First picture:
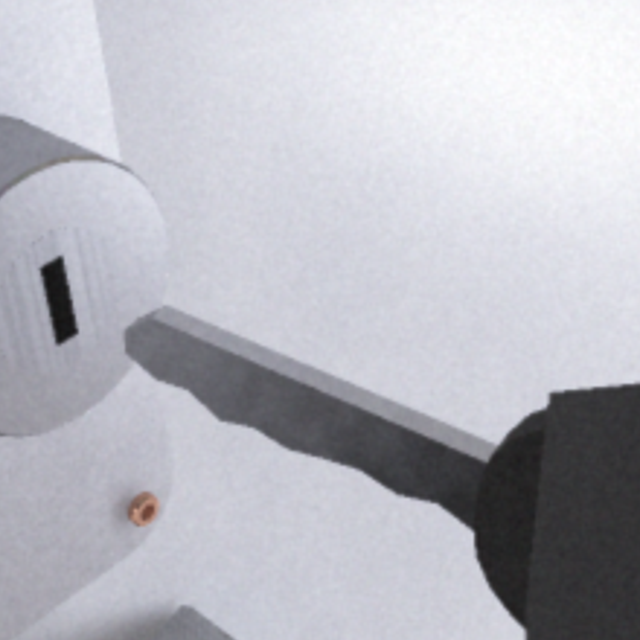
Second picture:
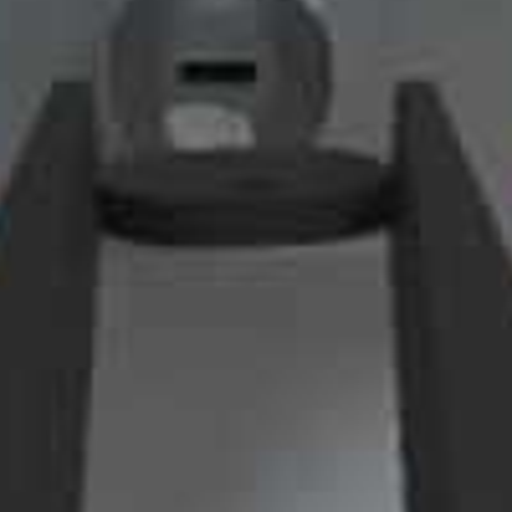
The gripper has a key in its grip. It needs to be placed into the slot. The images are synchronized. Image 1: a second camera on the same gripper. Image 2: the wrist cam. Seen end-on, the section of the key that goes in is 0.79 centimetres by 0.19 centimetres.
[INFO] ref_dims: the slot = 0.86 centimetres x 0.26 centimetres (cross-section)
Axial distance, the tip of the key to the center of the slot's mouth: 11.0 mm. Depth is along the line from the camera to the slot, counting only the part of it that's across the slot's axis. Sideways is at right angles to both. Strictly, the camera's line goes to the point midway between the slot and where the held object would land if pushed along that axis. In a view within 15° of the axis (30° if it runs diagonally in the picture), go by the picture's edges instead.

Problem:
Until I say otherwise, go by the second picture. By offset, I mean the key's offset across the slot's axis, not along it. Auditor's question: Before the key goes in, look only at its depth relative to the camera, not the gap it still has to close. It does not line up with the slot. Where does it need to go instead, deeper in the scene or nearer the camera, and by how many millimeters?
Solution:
Nearer the camera, 0.8 mm
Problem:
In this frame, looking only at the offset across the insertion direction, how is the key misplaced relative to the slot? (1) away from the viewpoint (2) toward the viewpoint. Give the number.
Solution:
1
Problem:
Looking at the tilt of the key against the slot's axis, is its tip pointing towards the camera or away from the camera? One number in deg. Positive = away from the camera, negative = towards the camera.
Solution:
13
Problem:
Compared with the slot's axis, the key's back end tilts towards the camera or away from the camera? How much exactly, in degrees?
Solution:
Towards, 13°
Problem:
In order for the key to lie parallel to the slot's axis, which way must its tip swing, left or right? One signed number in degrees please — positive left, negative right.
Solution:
-6
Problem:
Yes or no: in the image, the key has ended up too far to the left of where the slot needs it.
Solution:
Yes
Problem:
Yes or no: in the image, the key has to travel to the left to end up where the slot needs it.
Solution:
No
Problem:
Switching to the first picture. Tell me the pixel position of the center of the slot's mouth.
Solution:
(59, 301)
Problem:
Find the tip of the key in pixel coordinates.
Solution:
(131, 335)
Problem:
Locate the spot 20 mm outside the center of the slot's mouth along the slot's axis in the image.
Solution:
(215, 391)
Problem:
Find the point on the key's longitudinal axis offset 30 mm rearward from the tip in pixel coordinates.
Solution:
(474, 488)
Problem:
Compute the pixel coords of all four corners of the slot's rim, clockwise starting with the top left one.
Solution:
(39, 267), (62, 254), (78, 333), (56, 346)
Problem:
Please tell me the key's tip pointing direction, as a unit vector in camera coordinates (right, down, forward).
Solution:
[-0.79, -0.32, 0.53]
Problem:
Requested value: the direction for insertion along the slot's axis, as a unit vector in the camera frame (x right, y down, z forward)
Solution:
[-0.62, -0.32, 0.72]
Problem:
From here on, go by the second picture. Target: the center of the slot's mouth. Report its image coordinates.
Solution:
(217, 73)
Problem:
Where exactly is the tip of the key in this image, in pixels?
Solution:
(199, 115)
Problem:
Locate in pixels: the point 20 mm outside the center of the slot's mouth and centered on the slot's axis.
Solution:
(212, 143)
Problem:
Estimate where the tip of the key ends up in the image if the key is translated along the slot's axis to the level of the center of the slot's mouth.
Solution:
(203, 79)
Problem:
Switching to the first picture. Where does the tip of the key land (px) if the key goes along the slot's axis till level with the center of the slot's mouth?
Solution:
(50, 289)
